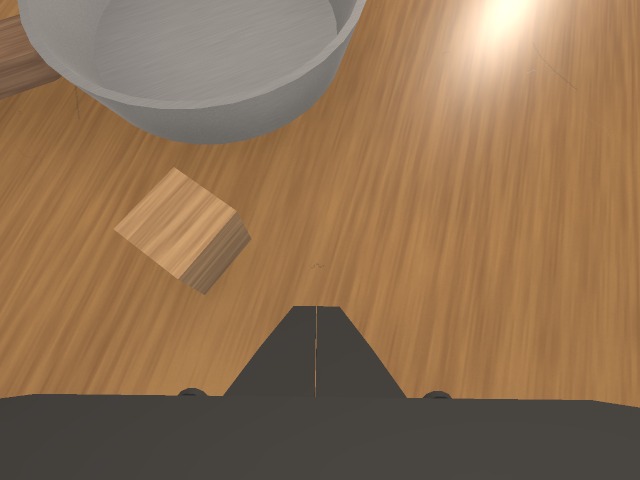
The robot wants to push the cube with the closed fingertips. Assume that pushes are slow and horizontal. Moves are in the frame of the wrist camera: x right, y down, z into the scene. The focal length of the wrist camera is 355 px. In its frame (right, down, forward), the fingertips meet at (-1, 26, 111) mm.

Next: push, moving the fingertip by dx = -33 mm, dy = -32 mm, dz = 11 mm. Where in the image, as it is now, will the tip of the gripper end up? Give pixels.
(220, 222)

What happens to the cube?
It slides, and turns counterclockwise by about 25° (seen from above).
